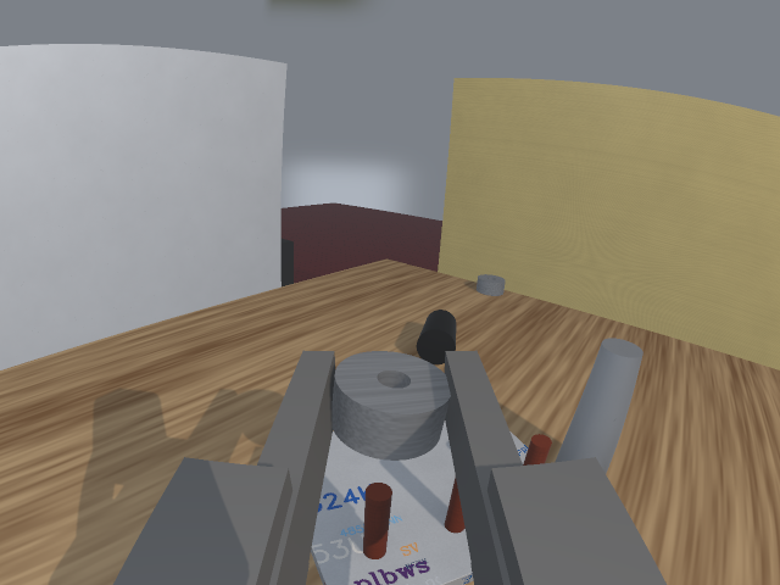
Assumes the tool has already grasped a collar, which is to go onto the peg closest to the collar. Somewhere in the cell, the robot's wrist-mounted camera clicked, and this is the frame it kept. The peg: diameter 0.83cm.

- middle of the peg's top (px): [378, 491]
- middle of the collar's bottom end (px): [386, 423]
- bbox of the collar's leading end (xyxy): [330, 393, 440, 461]
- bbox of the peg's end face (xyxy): [365, 482, 392, 501]
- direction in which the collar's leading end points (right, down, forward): [-0.14, 0.93, 0.33]
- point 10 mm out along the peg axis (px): [380, 468]
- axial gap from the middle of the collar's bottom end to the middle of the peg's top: 26 mm
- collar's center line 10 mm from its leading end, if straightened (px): [388, 393]
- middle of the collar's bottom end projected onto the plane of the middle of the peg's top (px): [381, 489]

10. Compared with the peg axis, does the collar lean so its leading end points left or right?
left

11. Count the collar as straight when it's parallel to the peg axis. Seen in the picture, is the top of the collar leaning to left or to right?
right
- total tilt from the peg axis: 4.4°
